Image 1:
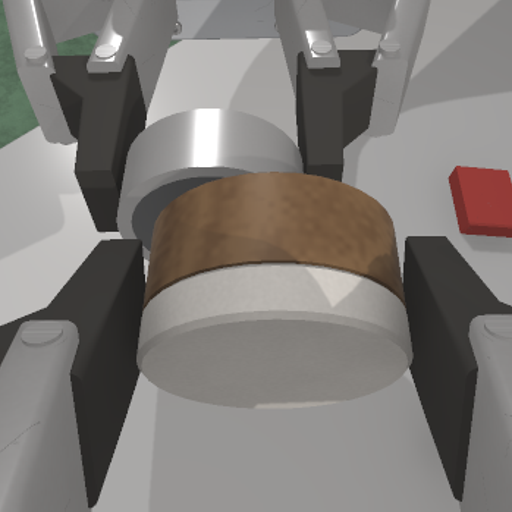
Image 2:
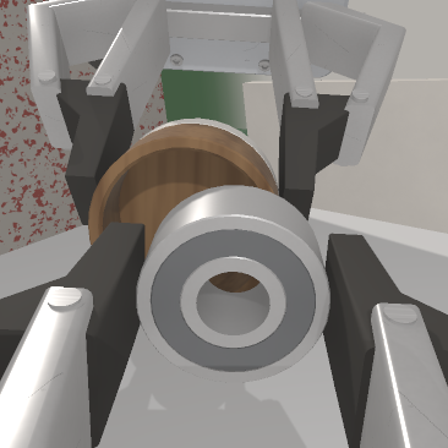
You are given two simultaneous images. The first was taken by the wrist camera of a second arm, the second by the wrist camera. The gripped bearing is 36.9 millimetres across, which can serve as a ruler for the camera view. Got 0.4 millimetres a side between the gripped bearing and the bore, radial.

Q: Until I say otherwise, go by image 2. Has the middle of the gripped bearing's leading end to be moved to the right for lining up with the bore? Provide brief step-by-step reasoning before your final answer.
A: Leading end at (235, 264), bore at (184, 232)
Gap along the axis ≈ 5.7 mm
Pushed straight in, it lands at (236, 253)
Its miss has a component of 55.1 px to the right
Scale that way ≈ 4.42 px/mm
Offset = 55.1 / 4.42 = 12.5 mm
=> no
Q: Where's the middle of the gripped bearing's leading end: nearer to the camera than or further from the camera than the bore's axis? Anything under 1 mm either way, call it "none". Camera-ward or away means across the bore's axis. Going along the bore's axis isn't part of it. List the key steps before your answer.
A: Image 2: leading end at (235, 264), bore at (184, 232)
Image 1: leading end at (213, 227), bore at (274, 241)
Let g be the gap along the axis, d the offset away from image 2's camera, and s the offset to the right in image 2
s ≈ 12.5 mm
In image 2 it looks 2.9 mm out along the axis: 0.41 g + 0.91 d - 0.12 s = 2.9
In image 1 it looks 2.7 mm out along the axis: 0.87 g - 0.49 d - 0.08 s = 2.7
Solving: g = 5.6 mm, d = 2.3 mm
=> further
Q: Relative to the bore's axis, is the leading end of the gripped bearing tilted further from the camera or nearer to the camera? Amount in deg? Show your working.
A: If it were straight, the gripped bearing would be seen about 26° from end-on
It's seen about 30° from end-on
Its rear end leans 30 - 26 = 4° further from the camera, so its leading end points nearer to the camera
=> 4° nearer
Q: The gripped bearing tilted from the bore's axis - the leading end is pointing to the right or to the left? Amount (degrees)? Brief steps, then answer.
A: Leading end at (235, 264)
10 mm back along its center line: (233, 290)
If it were straight, that would be at (232, 287)
The difference has a component of 1.7 px to the right
At about 5.05 px/mm, that's 1.7 / 5.05 = 0.3 mm
Its rear end leans asin(0.3 / 10) = 2° that way, so its leading end points to the left
=> 2° left
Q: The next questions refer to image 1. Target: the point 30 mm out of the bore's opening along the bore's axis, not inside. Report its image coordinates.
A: (273, 118)
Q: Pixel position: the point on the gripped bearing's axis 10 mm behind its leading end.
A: (215, 187)
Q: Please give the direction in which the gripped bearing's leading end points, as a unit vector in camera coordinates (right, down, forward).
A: [0.04, 0.75, -0.66]
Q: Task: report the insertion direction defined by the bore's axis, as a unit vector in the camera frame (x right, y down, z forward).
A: [0.02, 0.79, -0.61]
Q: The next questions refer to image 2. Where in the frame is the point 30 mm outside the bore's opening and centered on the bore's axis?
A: (159, 301)
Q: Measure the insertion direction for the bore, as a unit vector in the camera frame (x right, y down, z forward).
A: [0.02, -0.24, 0.97]
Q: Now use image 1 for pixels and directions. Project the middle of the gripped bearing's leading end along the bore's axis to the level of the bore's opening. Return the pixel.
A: (211, 253)
